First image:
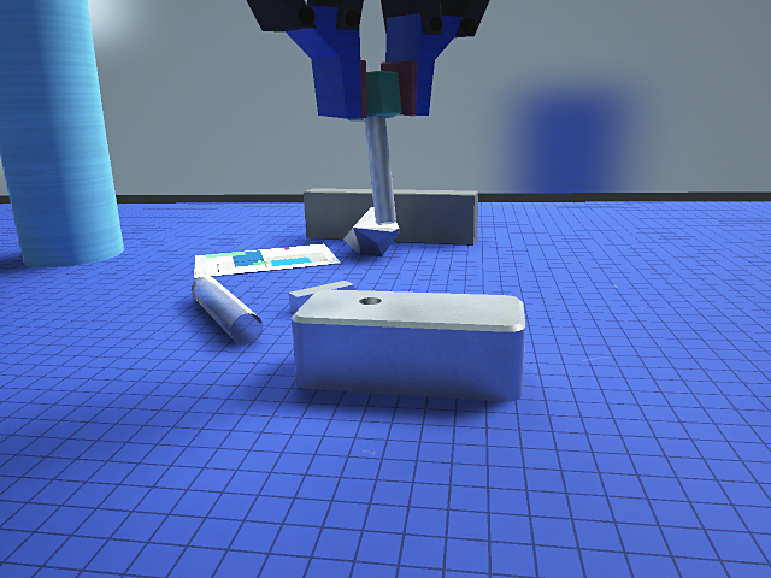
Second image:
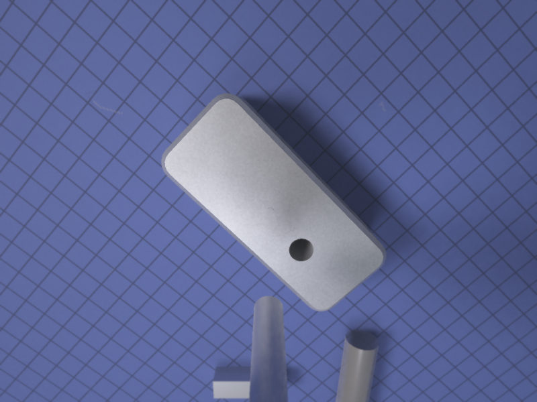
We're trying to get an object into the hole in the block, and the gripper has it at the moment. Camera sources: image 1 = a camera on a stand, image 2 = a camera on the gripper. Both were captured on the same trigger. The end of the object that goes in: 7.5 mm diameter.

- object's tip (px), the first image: (386, 223)
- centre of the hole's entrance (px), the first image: (370, 301)
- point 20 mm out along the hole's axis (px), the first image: (368, 246)
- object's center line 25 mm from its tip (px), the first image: (378, 152)
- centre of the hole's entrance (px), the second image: (301, 250)
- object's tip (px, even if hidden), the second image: (268, 305)
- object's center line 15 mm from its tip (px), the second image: (268, 350)
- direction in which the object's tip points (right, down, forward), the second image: [0.00, -0.40, 0.92]
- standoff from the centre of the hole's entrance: 26 mm
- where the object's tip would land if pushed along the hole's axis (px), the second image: (268, 262)
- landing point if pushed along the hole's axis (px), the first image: (388, 292)
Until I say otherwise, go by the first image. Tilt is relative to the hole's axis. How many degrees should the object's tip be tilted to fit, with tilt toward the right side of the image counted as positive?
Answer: -5°
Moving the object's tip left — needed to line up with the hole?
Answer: yes
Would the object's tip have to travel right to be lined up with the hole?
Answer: no
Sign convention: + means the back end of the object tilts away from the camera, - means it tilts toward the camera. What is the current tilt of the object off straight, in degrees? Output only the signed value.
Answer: +7
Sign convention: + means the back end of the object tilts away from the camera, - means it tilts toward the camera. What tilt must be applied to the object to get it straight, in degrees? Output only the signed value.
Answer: -7
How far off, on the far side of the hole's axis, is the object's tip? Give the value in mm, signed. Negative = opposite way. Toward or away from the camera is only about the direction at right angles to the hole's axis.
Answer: 10
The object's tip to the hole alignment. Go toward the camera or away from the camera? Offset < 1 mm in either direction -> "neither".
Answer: toward
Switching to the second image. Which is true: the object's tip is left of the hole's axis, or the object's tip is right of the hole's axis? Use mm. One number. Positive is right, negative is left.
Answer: -11
